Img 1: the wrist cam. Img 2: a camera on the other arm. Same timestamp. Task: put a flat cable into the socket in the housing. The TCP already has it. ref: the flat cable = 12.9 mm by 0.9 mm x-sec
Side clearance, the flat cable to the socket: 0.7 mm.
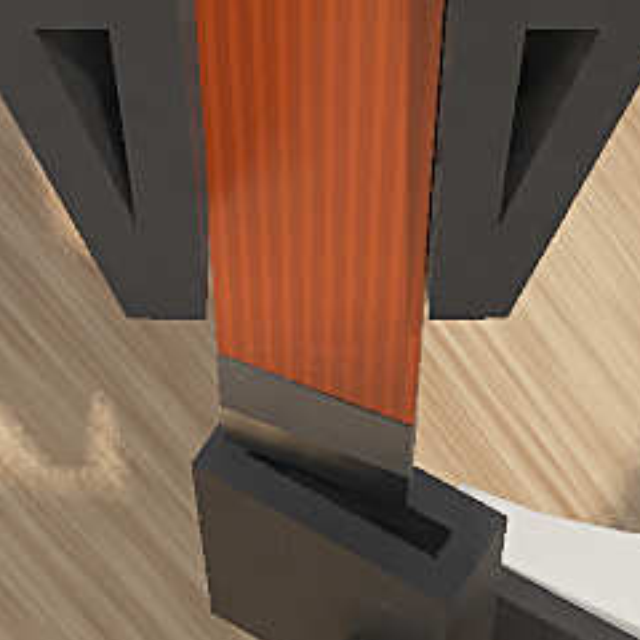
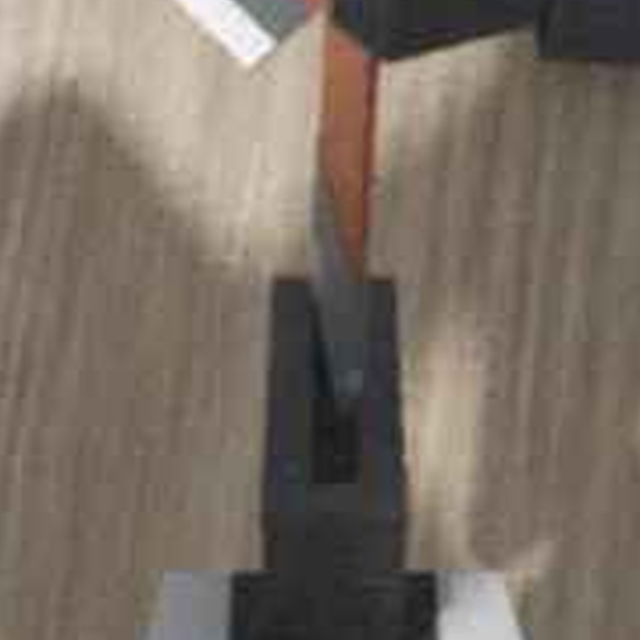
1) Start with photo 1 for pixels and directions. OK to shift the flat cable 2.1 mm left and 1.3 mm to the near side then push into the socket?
No. That move goes the wrong way. Tilt the flat cable's rear end 2.2° to the near side, pivoting on its tip. Twist it 8.4° clockwise, as seen from its rear end. Shift the flat cable 2.1 mm right and 1.3 mm to the near side. Then slide it straight in.
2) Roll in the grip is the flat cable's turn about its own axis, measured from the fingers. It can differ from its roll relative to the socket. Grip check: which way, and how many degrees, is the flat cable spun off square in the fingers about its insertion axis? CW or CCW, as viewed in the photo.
CW 23.6°
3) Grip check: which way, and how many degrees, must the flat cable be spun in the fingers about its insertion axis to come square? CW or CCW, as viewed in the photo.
CCW 23.6°
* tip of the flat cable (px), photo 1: (316, 468)
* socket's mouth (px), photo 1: (348, 489)
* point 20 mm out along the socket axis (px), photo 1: (348, 326)
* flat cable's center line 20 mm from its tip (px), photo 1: (316, 290)
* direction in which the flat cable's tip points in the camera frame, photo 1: [0.00, 0.38, 0.92]
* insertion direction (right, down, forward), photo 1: [0.01, 0.35, 0.94]
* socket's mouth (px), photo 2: (334, 385)
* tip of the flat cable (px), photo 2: (333, 348)
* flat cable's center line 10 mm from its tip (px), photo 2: (340, 202)
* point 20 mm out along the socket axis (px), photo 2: (334, 71)
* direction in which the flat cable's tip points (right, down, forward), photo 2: [-0.04, 0.79, 0.62]
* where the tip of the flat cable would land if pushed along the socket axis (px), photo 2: (333, 356)
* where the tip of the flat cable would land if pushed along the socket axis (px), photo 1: (316, 472)
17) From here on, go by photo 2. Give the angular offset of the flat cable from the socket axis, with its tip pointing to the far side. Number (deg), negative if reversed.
-0.5
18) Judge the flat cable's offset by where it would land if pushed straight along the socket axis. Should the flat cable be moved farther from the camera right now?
No
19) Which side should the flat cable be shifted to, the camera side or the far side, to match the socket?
The camera side, 2.4 mm.
